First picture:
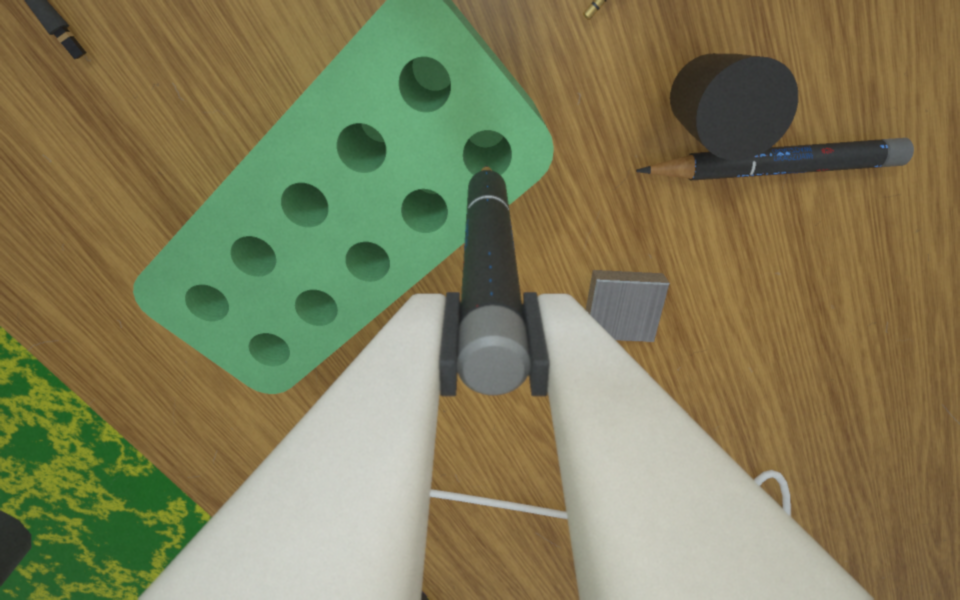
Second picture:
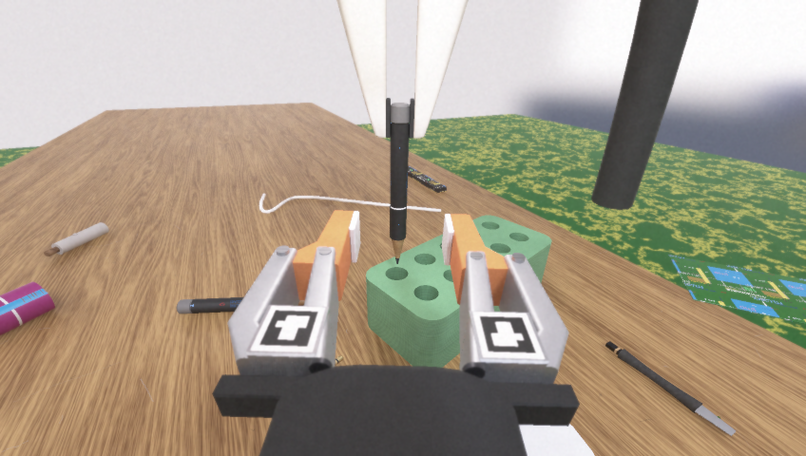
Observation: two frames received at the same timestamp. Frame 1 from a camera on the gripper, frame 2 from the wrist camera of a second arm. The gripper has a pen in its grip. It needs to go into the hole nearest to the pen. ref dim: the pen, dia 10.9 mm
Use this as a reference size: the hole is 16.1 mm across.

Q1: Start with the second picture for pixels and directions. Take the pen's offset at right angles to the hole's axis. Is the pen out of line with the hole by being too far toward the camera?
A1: No
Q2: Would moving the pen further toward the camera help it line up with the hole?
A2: Yes
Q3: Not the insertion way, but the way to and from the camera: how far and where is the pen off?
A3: 2.0 mm too far from the camera
